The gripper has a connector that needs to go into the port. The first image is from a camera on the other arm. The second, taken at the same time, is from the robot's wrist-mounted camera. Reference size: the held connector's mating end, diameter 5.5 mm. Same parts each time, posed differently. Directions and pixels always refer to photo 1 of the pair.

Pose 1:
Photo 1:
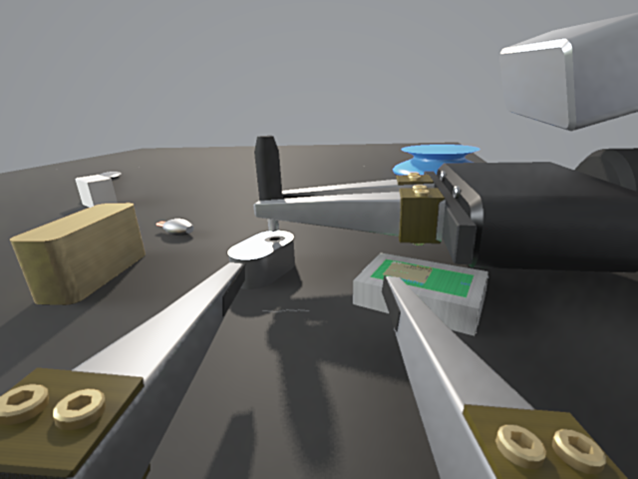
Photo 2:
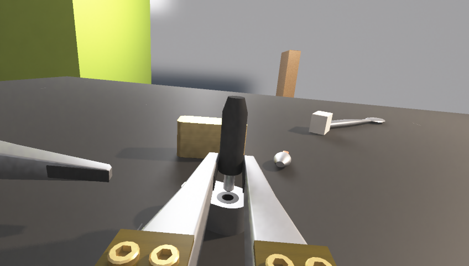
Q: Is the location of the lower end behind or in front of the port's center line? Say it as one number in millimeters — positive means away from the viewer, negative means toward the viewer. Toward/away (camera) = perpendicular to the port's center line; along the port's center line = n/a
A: 0.0
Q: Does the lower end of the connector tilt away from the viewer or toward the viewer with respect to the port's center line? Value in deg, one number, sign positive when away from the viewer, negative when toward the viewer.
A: 0
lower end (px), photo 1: x=274, y=231

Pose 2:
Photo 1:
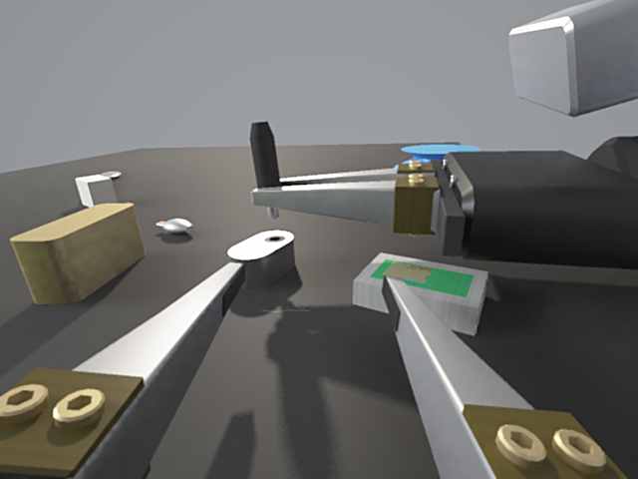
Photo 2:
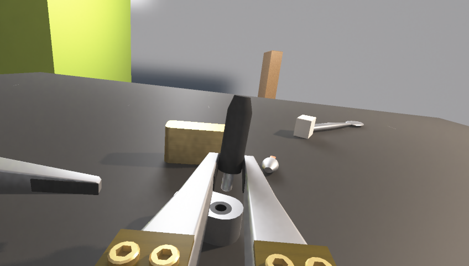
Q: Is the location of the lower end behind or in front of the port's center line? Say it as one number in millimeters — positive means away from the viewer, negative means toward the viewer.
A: 1.5
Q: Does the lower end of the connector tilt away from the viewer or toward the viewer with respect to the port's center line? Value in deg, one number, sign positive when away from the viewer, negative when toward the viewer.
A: -5
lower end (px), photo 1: x=274, y=218

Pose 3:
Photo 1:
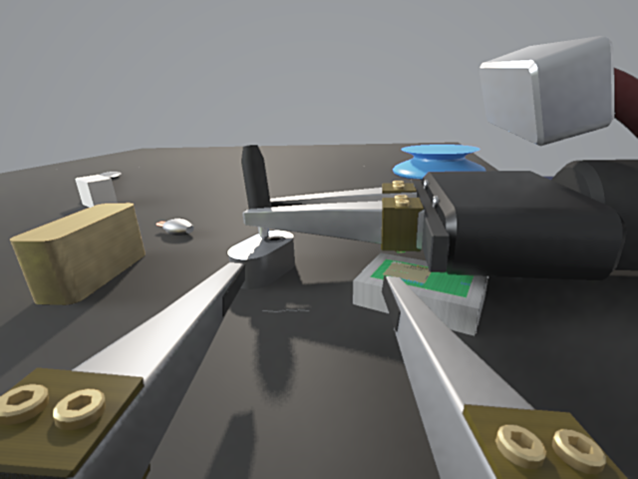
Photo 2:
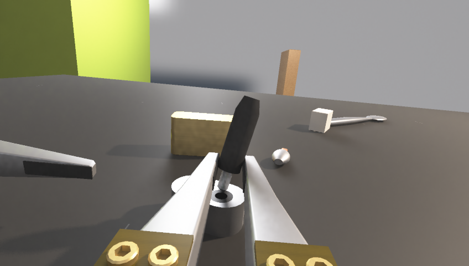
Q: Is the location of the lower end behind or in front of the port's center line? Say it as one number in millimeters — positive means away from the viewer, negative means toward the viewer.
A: 1.8
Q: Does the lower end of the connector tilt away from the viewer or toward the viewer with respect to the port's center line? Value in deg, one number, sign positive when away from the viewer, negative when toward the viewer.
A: -15
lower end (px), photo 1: x=264, y=237

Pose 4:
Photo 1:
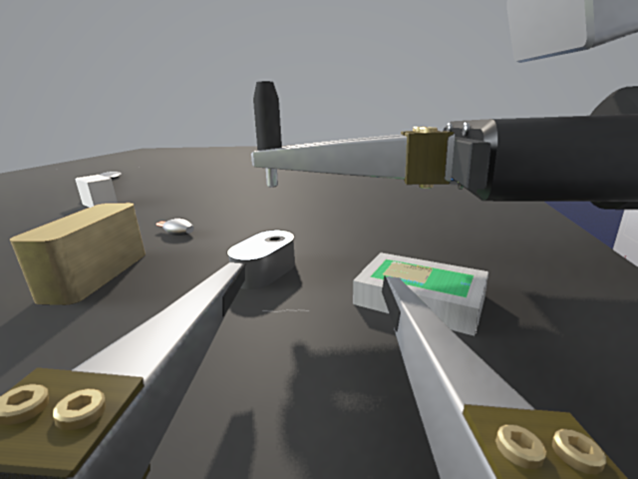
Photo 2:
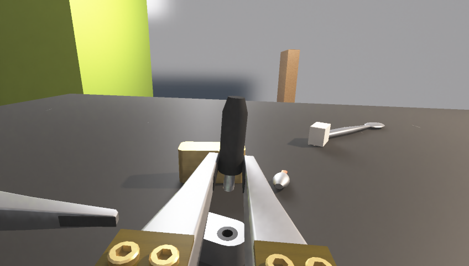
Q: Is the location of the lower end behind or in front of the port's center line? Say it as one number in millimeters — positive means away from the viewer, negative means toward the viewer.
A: -0.4
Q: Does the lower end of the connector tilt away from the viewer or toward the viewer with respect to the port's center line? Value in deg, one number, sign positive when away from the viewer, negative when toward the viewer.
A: -3
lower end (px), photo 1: x=272, y=186

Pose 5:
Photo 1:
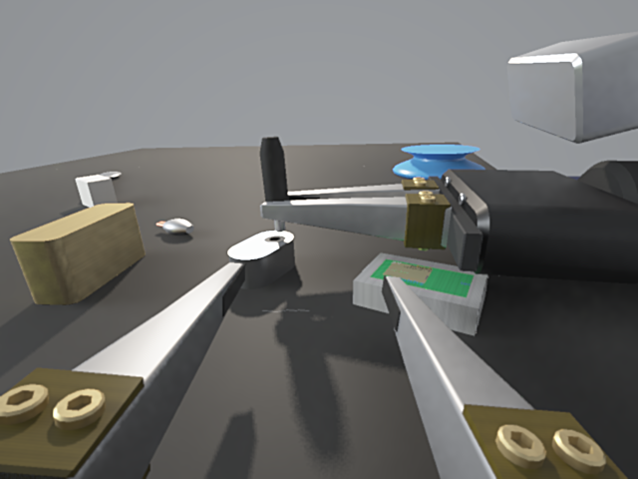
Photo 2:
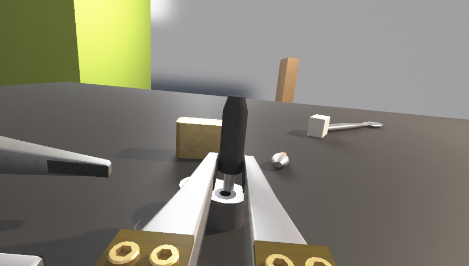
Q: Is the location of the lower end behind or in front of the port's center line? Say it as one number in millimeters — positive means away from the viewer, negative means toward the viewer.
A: 0.4
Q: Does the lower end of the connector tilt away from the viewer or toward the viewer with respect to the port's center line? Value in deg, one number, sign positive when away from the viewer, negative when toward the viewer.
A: -1
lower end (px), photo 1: x=280, y=231
